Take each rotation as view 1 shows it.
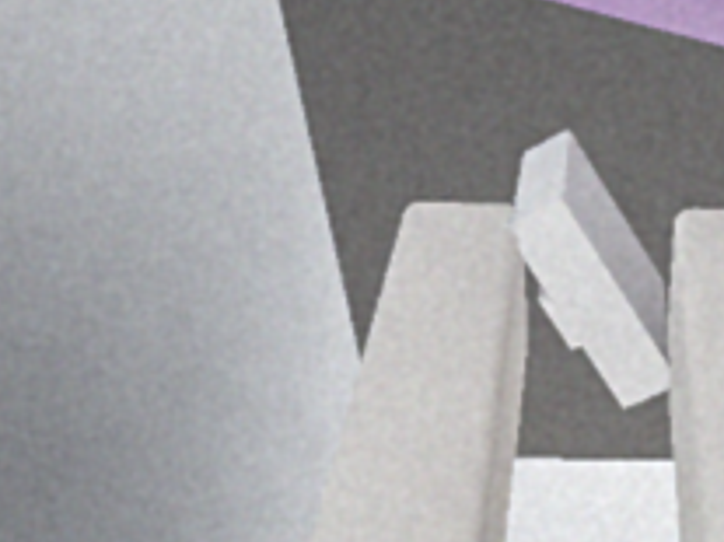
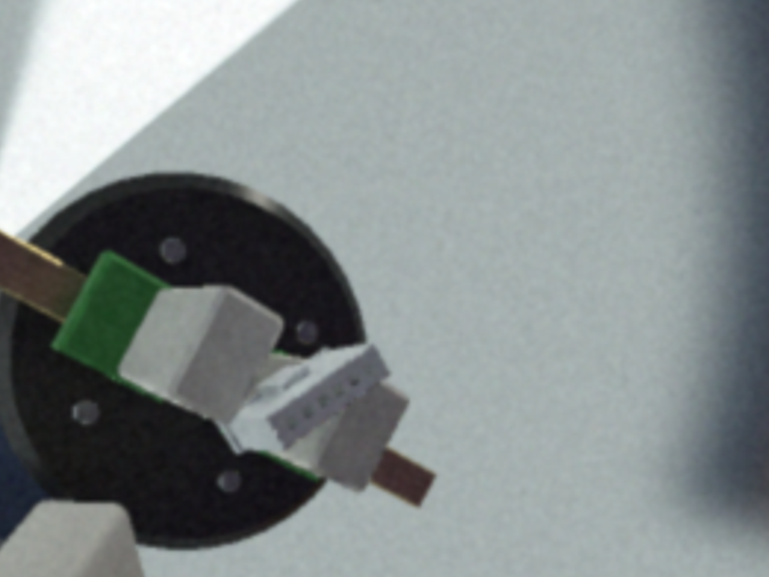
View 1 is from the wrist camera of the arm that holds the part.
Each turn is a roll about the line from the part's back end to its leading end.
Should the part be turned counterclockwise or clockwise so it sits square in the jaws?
Clockwise
